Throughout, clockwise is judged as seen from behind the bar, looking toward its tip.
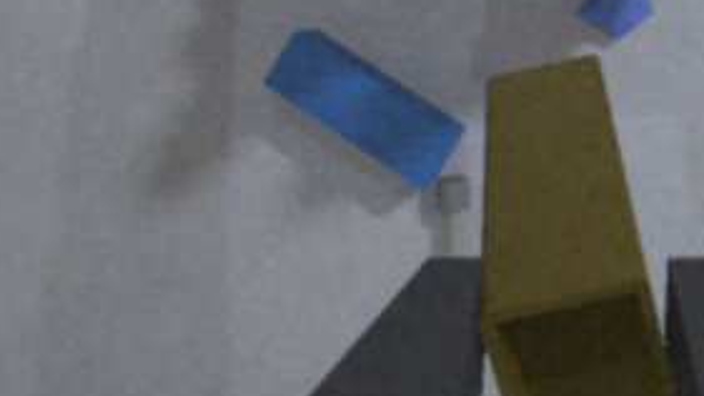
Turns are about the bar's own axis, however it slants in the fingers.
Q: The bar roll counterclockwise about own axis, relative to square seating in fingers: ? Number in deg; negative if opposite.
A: 12

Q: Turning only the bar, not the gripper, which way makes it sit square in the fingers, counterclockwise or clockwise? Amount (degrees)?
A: clockwise, 12°
